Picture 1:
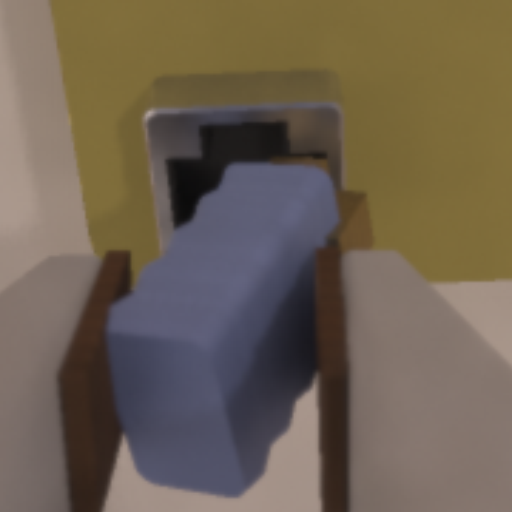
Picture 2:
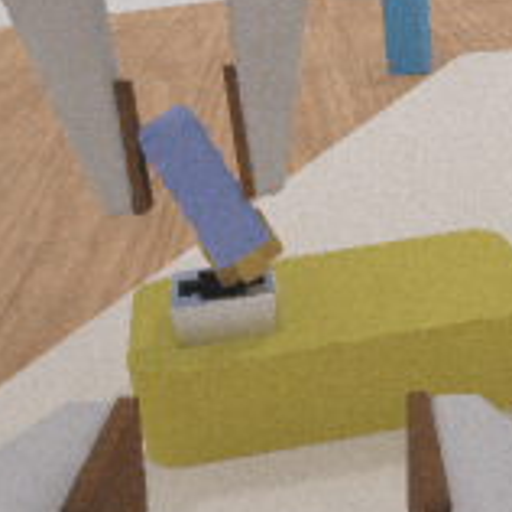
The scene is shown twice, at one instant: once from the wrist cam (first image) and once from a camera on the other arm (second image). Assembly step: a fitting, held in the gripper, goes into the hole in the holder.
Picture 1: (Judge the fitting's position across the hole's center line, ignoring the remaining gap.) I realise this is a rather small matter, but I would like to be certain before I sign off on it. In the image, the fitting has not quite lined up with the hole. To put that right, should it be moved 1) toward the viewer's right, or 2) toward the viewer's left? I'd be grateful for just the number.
2
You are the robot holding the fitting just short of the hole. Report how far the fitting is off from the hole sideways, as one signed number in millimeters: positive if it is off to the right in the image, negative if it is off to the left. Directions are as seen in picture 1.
+6.8 mm
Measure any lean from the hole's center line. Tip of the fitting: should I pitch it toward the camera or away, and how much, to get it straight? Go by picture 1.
Away, 2.5°
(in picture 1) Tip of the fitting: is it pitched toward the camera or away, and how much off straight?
Toward, 2.5°
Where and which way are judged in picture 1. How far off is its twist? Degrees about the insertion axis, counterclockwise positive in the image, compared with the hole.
+7.6
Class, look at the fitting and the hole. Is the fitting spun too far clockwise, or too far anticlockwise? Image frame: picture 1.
anticlockwise
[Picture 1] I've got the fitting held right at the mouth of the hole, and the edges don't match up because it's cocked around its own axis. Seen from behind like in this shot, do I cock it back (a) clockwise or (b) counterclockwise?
a
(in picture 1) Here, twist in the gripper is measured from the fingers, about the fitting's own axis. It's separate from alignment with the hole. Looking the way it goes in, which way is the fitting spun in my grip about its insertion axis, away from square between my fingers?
Counterclockwise
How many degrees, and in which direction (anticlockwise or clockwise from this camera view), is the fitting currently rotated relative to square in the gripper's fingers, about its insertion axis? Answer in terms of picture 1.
9.6°, anticlockwise
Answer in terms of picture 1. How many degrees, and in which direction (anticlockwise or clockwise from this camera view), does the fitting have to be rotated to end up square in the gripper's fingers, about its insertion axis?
9.6°, clockwise
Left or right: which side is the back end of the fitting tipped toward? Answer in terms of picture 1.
Left
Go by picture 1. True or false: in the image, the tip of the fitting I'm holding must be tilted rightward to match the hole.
False
